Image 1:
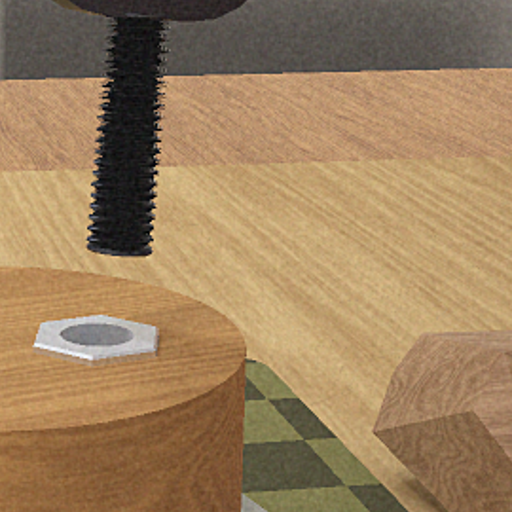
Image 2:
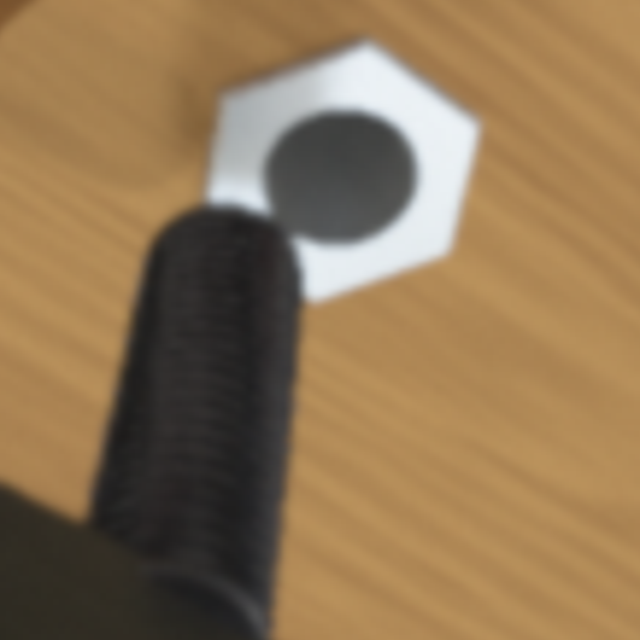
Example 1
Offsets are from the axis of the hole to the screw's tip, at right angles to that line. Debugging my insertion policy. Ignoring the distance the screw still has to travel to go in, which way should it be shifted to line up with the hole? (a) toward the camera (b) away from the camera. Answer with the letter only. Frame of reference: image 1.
a
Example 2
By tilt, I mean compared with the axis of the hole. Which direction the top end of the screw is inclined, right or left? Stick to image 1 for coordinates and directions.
It is inclined to the right.
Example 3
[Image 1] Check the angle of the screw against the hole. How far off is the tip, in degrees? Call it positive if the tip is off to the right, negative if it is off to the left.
-4°
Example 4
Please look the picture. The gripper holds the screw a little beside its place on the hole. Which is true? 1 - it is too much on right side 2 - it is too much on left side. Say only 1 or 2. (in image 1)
1
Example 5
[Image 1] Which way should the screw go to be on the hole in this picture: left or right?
left
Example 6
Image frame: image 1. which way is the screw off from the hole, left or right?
right
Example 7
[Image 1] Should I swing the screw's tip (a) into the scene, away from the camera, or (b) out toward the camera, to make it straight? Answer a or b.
a
